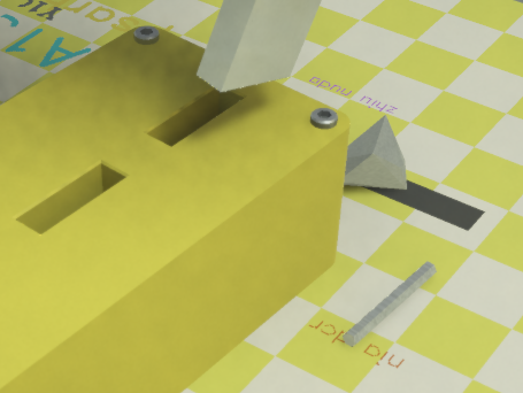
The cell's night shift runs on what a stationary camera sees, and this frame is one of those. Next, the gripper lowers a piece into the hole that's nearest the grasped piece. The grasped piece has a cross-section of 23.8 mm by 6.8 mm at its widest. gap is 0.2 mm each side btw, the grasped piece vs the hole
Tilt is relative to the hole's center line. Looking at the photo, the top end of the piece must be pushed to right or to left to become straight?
left
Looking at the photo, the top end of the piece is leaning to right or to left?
right
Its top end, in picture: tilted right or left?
right
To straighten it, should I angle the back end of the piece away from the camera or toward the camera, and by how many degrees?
Toward the camera, 8 degrees
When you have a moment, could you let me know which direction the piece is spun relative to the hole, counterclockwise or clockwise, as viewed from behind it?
Clockwise
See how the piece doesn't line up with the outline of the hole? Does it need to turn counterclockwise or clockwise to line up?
counterclockwise
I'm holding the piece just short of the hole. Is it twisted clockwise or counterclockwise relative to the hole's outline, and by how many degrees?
Clockwise, 2 degrees.
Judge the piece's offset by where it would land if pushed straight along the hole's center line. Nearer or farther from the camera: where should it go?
farther
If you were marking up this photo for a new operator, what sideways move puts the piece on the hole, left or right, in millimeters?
Left, 10.0 mm
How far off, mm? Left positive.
-10.0 mm
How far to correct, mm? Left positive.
10.0 mm
